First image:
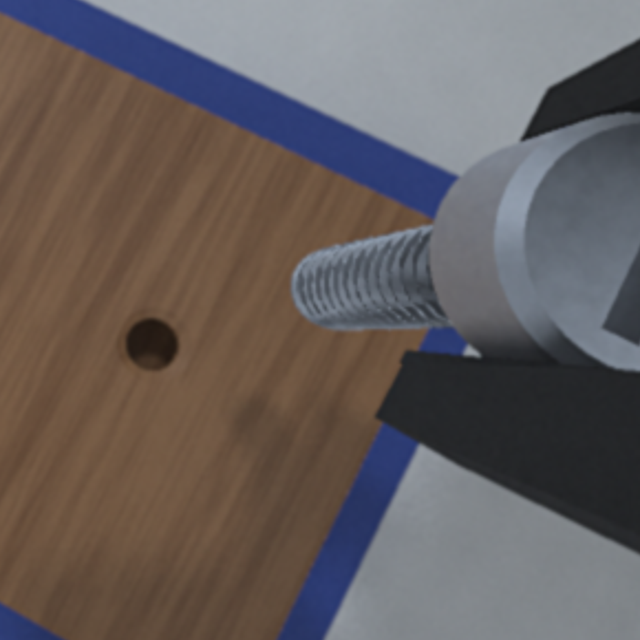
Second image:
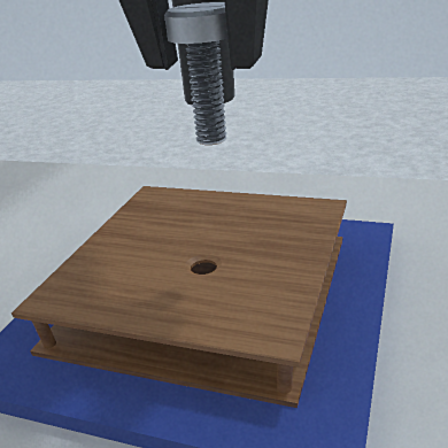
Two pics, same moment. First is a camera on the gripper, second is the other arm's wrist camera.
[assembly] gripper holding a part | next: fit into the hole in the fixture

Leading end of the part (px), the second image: (211, 140)
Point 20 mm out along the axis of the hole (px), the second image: (197, 217)
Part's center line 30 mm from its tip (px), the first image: (593, 257)
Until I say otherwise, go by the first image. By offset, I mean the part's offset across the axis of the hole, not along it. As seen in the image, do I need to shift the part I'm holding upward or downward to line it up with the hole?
downward
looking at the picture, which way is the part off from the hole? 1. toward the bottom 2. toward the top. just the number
2
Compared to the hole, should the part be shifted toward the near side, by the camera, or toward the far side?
Toward the near side, 5.2 mm.
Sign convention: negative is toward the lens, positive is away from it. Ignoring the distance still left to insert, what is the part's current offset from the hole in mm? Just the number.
5.2
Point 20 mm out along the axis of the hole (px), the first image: (196, 346)
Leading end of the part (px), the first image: (331, 288)
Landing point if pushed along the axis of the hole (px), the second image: (223, 267)
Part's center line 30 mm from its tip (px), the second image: (200, 26)
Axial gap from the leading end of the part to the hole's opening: 47.8 mm
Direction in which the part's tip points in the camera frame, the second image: [0.07, 0.74, 0.67]
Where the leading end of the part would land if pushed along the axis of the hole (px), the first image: (178, 307)
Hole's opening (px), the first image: (154, 344)
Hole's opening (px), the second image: (203, 264)
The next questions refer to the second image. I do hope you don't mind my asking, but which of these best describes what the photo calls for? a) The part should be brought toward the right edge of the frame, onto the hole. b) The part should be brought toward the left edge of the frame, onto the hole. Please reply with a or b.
b
